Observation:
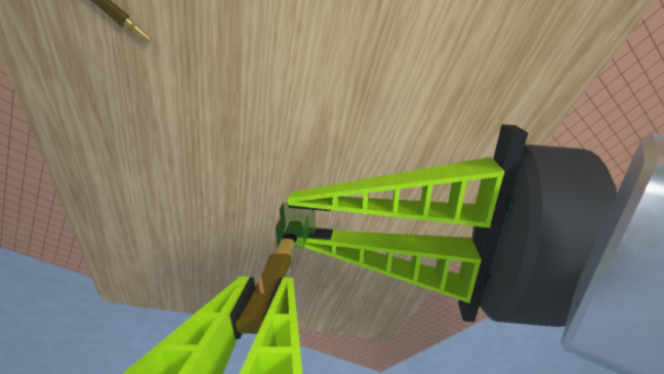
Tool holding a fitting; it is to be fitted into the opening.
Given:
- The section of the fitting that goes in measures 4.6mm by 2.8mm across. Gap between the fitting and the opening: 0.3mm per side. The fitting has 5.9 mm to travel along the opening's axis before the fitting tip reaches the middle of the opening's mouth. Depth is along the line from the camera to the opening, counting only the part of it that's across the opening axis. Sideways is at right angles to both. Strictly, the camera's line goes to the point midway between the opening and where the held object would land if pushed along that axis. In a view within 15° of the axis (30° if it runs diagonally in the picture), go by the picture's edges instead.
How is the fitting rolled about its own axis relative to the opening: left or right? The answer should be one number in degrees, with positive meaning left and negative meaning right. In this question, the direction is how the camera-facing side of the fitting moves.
0
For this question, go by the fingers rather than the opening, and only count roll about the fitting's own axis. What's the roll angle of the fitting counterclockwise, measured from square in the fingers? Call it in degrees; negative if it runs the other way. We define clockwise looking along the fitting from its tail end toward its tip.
0
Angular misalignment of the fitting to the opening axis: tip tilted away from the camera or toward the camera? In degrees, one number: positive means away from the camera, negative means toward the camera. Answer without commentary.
0
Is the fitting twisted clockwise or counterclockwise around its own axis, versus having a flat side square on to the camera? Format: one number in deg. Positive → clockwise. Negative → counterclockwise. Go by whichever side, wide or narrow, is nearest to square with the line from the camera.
-25
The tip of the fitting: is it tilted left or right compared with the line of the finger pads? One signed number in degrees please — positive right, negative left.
0
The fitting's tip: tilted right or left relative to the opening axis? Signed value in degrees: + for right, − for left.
0
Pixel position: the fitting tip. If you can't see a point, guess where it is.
(288, 242)
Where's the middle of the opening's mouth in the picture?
(289, 238)
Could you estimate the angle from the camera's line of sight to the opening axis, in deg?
29 degrees
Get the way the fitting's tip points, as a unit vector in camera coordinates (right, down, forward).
[0.01, -0.51, 0.86]
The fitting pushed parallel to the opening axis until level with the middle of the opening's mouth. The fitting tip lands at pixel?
(291, 235)
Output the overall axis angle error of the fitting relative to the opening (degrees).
0 degrees
